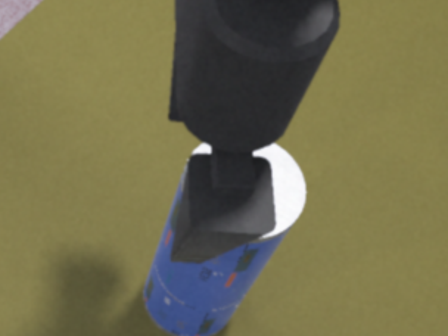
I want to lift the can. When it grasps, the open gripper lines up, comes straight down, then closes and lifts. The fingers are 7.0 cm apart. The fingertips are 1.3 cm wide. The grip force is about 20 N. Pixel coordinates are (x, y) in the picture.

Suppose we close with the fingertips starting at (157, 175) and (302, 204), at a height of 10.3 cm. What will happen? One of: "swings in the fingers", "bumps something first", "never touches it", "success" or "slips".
success
